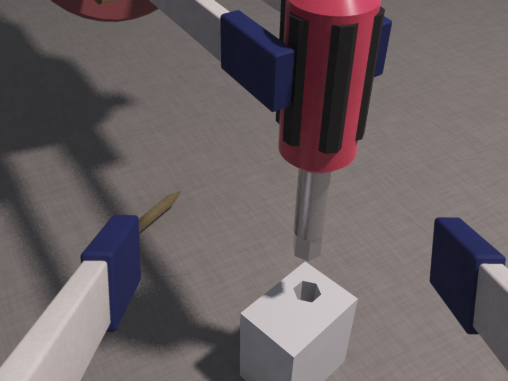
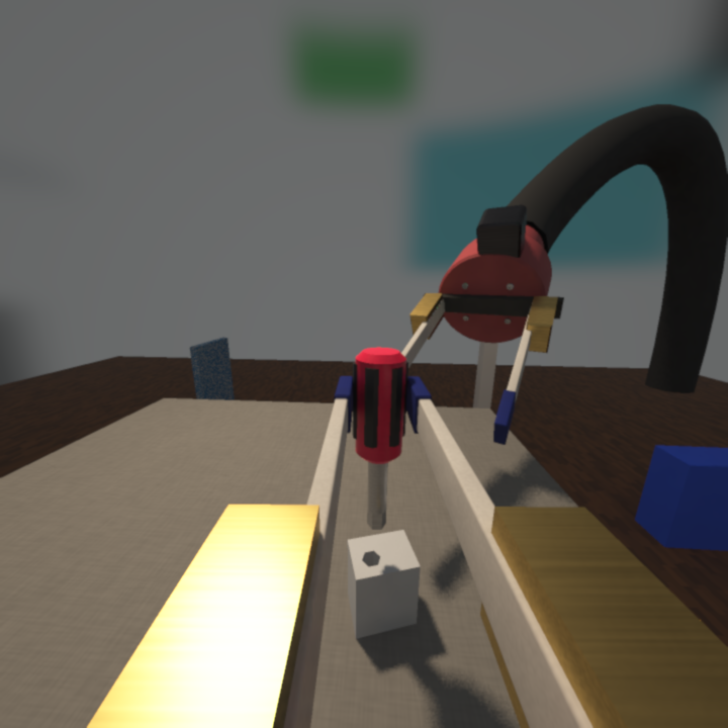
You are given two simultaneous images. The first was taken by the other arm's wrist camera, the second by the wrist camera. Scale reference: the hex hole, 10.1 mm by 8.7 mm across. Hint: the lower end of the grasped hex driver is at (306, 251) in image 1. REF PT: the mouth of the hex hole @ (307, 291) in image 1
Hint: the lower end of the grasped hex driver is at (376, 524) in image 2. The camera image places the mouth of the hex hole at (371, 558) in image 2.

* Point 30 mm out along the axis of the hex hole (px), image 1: (314, 230)
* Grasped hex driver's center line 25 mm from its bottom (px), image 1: (312, 194)
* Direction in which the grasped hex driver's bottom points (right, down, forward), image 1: [-0.01, 0.75, 0.66]
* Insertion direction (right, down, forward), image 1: [-0.02, 0.75, 0.66]
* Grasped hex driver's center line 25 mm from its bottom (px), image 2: (377, 481)
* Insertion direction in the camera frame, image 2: [-0.01, 0.97, 0.24]
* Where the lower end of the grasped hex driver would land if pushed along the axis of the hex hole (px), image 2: (375, 558)
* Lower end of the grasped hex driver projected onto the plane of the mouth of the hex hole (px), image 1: (301, 293)
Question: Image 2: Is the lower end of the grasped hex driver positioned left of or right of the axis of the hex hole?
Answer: Right
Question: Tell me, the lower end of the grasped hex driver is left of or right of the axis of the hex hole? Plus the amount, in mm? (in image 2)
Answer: 2 mm right
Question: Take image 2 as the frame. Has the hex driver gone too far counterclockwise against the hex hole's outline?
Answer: No
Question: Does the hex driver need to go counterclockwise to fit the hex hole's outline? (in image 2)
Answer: Yes
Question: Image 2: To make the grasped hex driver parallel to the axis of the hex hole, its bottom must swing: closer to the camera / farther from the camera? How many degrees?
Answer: 0 degrees
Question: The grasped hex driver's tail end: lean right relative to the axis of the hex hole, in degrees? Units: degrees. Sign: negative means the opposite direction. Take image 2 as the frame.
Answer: 0
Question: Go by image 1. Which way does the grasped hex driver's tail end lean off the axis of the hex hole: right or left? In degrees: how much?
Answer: 0 degrees
